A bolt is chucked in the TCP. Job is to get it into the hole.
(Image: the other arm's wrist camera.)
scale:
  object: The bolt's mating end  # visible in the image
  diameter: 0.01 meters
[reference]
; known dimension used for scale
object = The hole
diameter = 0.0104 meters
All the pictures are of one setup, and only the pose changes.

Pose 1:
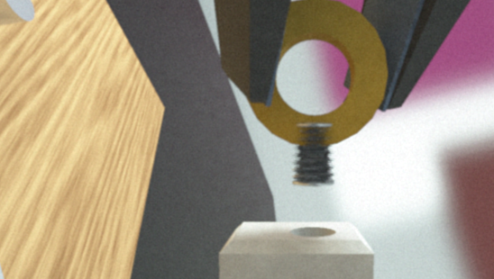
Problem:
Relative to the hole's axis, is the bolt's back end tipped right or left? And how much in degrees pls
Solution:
0.1° right
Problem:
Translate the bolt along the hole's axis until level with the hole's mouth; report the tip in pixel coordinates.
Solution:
(313,231)
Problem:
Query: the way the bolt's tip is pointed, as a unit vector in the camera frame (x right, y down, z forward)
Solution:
[0.00, 0.99, 0.14]

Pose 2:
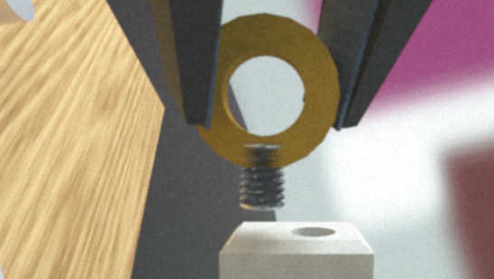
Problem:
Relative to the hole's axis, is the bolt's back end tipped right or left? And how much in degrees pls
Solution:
1.7° right
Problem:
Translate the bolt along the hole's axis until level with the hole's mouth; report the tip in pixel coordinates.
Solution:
(262,236)
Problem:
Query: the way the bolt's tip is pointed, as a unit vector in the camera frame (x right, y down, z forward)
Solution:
[-0.03, 0.99, 0.14]

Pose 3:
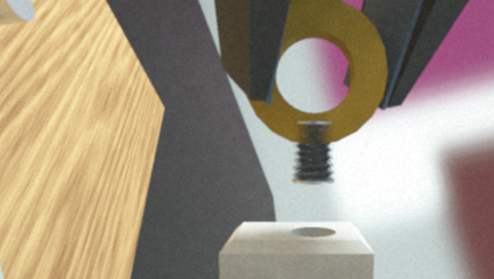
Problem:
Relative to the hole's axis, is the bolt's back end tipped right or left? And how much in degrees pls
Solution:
0.0°
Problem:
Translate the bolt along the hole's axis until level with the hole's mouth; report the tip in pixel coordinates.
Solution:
(313,231)
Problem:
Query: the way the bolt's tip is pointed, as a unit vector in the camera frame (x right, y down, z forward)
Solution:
[0.00, 0.99, 0.14]

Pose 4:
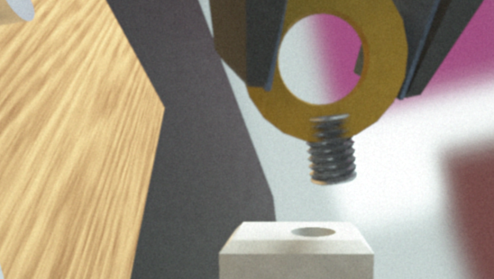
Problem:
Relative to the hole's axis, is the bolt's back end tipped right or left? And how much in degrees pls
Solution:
6.3° left
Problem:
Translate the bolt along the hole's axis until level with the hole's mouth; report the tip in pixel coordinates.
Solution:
(333,239)
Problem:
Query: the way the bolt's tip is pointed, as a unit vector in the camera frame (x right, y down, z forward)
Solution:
[0.12, 0.95, 0.30]

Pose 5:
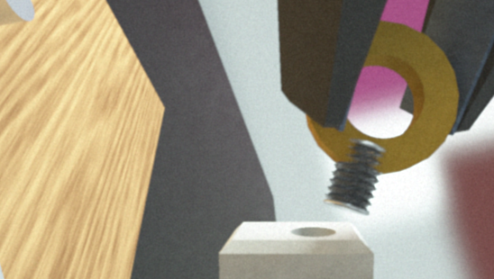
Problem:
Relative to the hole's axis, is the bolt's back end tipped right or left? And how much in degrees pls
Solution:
16.4° right
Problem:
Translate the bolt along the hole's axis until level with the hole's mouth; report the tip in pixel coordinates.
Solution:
(345,242)
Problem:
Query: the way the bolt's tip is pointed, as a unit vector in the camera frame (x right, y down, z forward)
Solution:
[-0.30, 0.95, -0.06]

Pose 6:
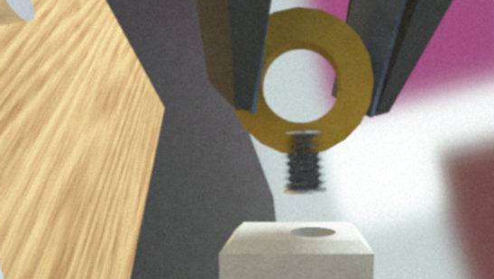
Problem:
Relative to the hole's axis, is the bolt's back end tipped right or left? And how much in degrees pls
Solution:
2.5° left
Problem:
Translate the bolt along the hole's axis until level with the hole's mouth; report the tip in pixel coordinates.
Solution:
(305,232)
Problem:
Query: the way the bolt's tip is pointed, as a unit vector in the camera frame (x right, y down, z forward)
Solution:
[0.04, 0.99, 0.10]

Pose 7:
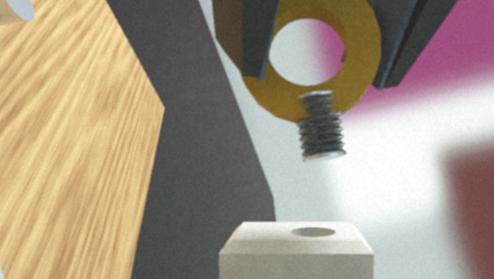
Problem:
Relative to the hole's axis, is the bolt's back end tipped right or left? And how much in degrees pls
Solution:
9.6° left
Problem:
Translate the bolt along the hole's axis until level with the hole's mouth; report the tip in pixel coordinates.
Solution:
(324,235)
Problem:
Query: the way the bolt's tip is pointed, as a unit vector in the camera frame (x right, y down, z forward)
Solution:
[0.16, 0.99, -0.02]

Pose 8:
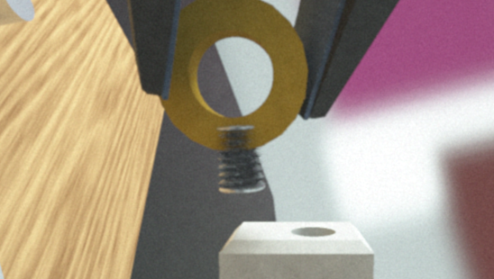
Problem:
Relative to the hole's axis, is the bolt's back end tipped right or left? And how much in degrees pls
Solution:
3.3° left
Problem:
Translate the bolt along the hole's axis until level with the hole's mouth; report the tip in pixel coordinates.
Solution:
(243,235)
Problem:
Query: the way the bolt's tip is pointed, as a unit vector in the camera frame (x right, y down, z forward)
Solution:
[0.06, 0.98, 0.17]
